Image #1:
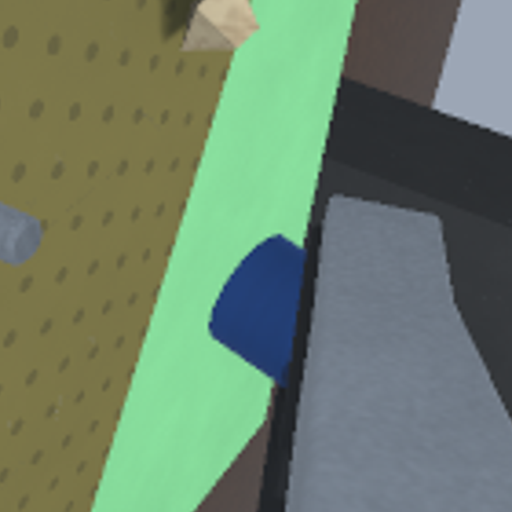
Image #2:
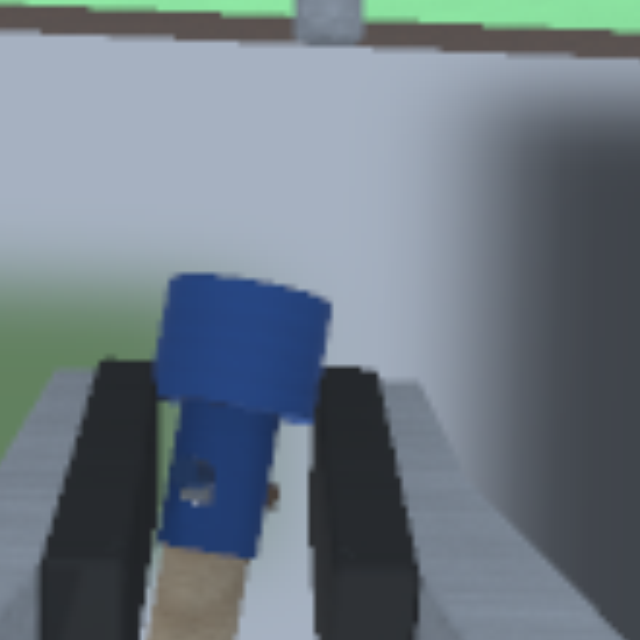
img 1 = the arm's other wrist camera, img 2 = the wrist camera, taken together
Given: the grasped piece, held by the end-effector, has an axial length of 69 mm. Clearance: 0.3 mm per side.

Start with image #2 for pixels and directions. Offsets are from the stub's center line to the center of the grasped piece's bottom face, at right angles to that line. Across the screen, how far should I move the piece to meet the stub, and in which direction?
6.9 mm to the right

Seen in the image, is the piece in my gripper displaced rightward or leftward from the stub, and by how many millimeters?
Leftward, 6.9 mm

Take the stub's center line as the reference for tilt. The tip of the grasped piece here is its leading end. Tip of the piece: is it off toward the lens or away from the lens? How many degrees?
Away from the lens, 7°

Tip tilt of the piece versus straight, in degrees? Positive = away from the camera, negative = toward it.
+7°

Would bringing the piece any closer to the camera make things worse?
No

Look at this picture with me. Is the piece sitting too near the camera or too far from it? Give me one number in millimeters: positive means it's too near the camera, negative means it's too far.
-18.3 mm

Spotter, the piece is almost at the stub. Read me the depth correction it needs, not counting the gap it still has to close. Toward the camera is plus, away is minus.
+18.3 mm

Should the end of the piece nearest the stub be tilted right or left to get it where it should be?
left
